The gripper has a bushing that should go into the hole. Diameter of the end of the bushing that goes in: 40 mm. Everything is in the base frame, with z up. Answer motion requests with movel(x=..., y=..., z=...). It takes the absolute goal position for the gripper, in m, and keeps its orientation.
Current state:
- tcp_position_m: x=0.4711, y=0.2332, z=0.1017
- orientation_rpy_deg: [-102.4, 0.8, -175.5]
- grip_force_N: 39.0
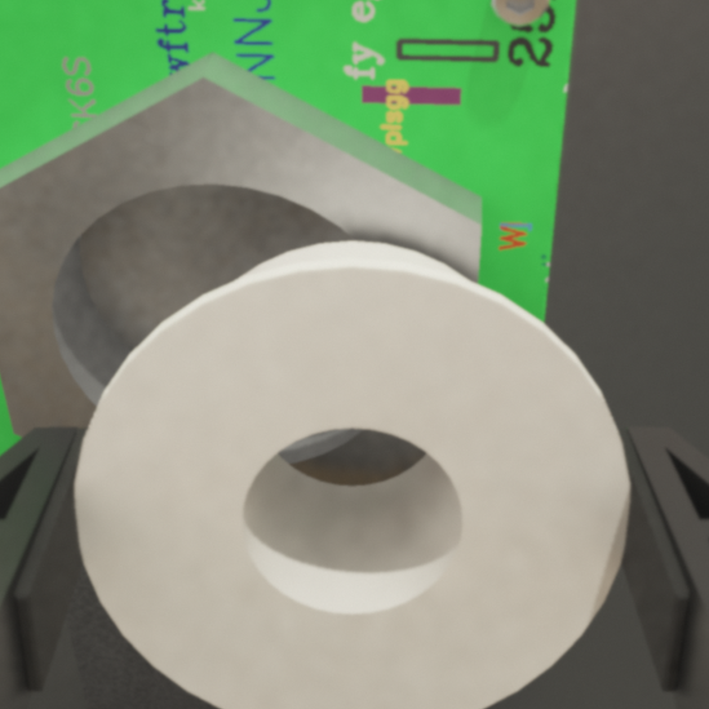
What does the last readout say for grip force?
39.0 N
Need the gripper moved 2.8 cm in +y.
movel(x=0.4711, y=0.2612, z=0.1017)
